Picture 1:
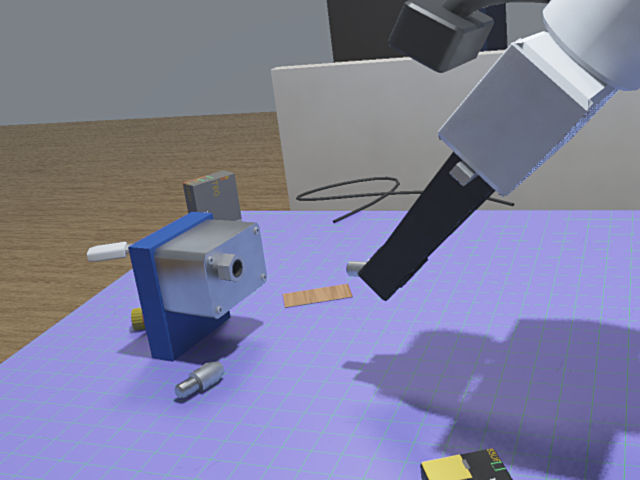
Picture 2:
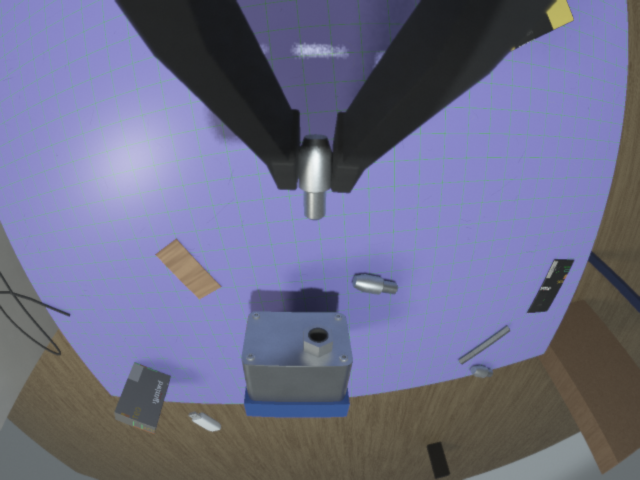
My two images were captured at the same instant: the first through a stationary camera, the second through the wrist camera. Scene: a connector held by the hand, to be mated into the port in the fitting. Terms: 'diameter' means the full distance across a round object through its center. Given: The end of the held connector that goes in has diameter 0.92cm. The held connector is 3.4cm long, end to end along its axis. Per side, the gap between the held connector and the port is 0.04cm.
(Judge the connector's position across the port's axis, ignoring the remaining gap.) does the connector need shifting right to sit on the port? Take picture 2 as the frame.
yes
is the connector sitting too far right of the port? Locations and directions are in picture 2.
no
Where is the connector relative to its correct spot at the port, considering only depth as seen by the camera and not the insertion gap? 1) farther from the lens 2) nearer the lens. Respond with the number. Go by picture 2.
2
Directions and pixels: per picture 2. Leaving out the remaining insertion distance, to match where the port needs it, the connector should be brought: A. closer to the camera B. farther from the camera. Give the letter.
B
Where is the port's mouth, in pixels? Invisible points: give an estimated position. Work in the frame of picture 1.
x=237, y=268
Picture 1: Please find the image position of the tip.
x=348, y=268
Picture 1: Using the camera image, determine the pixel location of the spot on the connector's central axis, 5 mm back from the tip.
x=356, y=268
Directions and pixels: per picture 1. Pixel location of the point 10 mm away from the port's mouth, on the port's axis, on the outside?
x=250, y=269
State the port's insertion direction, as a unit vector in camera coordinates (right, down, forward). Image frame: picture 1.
[-0.87, -0.06, 0.49]
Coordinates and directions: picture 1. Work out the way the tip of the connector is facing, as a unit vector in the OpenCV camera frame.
[-0.88, -0.03, 0.47]
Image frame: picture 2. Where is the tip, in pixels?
x=314, y=216
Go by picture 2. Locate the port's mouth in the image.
x=318, y=335
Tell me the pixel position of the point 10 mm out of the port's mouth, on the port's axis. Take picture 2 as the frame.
x=319, y=322
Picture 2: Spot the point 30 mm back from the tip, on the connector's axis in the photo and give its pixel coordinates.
x=315, y=147
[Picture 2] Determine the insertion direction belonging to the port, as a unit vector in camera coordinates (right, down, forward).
[-0.06, 0.86, 0.50]
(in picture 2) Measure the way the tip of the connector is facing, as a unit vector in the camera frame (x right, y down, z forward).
[-0.02, 0.85, 0.52]
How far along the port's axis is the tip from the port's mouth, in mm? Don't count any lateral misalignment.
76.5 mm
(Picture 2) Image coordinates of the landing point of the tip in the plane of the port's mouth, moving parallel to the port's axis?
x=308, y=340
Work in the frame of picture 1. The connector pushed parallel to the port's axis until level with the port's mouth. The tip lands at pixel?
x=241, y=258
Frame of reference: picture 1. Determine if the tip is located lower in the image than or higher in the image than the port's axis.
Higher
